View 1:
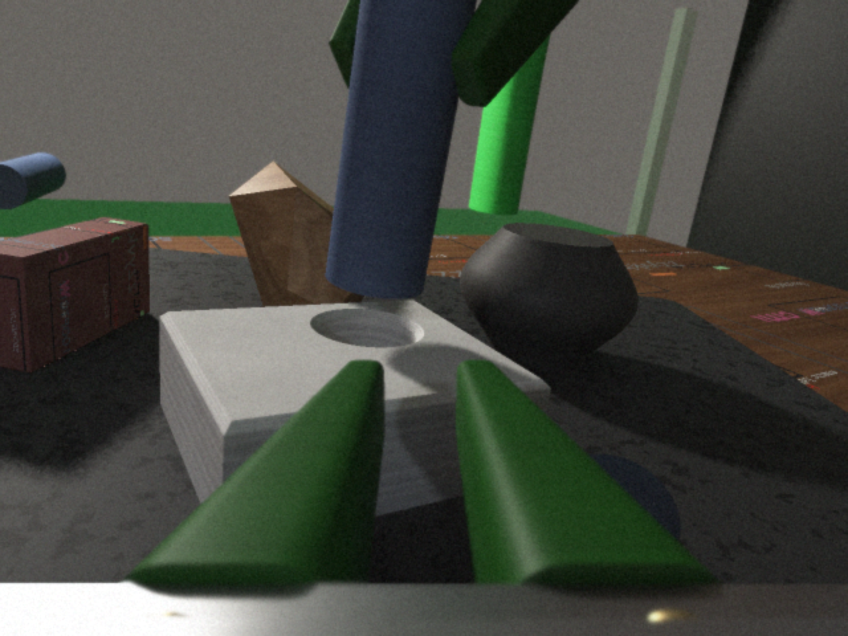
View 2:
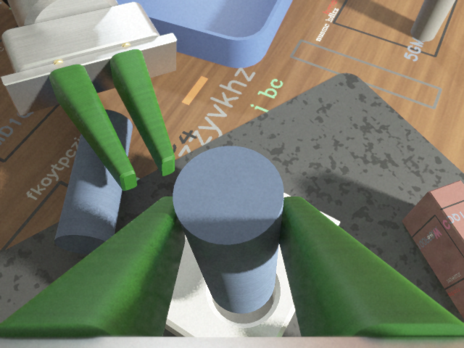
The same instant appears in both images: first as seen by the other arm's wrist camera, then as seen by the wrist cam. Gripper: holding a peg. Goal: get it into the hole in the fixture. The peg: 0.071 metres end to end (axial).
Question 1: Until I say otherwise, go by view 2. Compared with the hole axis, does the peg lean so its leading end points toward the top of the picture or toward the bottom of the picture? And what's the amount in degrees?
Down, 0.2°
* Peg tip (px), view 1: (374, 281)

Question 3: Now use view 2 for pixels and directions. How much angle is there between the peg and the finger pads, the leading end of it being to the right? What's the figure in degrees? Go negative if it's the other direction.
3.6
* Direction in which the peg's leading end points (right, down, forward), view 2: [0.06, 0.51, 0.86]
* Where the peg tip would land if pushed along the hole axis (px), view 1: (370, 328)
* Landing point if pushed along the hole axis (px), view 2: (240, 287)
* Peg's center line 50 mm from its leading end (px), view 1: (406, 81)

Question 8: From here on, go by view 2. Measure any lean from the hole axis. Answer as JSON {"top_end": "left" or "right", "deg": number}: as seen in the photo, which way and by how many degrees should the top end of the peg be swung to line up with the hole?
{"top_end": "right", "deg": 3.6}
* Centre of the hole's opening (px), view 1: (367, 326)
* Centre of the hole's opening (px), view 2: (243, 288)
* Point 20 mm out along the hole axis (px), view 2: (244, 274)
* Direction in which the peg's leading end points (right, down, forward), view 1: [-0.17, 0.92, 0.34]
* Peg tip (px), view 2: (241, 278)
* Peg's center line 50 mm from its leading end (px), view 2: (233, 227)

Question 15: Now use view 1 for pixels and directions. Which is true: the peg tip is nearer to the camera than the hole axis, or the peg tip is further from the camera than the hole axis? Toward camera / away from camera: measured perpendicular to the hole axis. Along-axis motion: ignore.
Nearer

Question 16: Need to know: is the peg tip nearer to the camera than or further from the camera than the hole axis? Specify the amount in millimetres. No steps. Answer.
Nearer, 1.0 mm
